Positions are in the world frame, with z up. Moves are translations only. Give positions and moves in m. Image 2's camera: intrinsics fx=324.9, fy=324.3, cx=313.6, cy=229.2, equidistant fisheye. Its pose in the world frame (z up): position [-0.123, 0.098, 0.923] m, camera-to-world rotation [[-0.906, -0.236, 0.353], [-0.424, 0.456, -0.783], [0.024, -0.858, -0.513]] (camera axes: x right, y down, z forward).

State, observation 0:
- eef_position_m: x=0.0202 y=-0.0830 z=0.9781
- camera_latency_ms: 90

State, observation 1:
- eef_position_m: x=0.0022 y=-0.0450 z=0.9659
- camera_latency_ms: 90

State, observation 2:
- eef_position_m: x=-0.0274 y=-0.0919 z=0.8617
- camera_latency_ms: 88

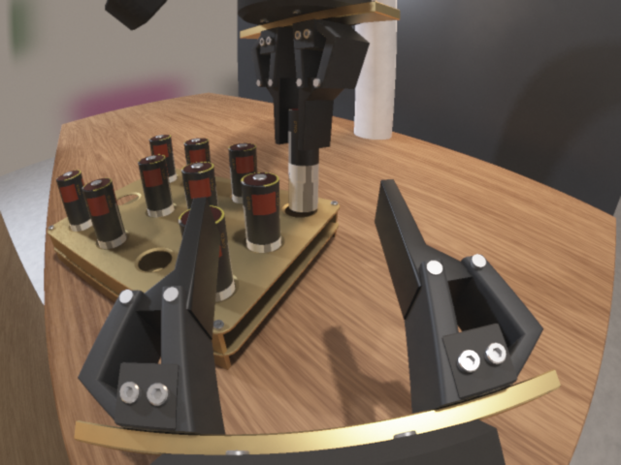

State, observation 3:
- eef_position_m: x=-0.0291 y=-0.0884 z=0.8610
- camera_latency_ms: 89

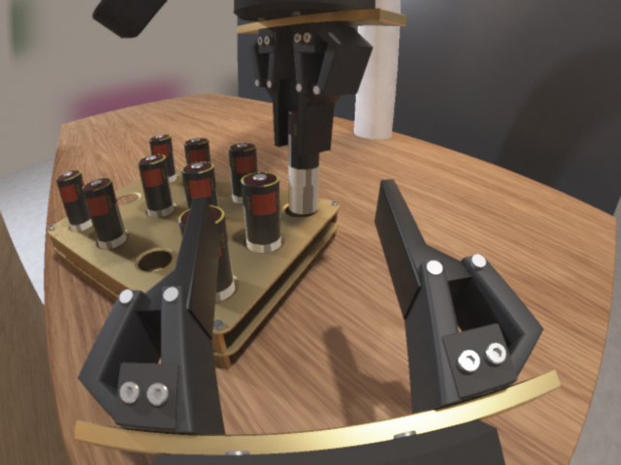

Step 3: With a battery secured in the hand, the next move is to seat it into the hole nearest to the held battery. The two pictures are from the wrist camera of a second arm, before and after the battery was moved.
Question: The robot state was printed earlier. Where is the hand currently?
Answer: x=-0.0291 y=-0.0884 z=0.8610
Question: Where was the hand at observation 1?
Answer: x=0.0022 y=-0.0450 z=0.9659
